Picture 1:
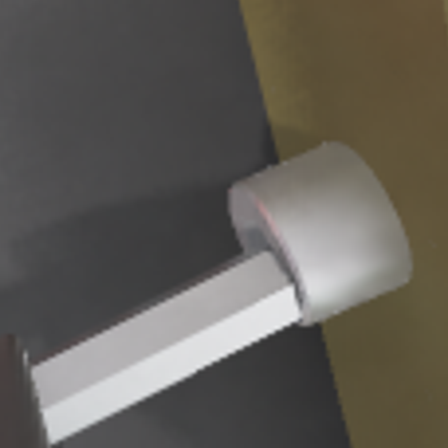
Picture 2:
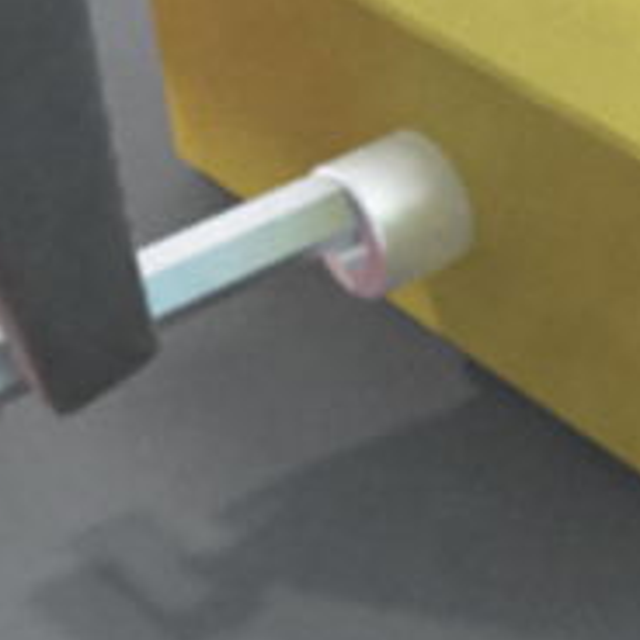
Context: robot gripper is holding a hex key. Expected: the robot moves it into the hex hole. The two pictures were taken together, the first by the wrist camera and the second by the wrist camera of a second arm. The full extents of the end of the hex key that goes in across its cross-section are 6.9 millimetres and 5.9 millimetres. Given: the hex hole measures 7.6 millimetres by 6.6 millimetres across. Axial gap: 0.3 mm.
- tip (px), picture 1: (281, 280)
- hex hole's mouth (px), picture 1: (264, 255)
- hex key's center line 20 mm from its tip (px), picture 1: (61, 390)
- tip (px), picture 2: (336, 206)
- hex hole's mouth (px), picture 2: (343, 235)
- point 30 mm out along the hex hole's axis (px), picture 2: (26, 391)
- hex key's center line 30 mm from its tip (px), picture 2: (19, 351)
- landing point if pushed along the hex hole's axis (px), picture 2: (339, 204)
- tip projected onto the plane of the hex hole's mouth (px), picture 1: (284, 278)

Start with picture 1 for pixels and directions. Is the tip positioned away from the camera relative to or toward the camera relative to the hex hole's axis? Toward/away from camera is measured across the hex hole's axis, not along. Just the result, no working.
toward

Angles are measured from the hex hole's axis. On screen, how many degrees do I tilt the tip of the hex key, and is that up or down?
3°, down

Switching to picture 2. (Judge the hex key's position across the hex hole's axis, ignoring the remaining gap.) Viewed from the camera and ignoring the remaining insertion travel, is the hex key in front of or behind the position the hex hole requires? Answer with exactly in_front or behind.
in_front

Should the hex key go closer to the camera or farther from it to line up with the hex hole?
Farther
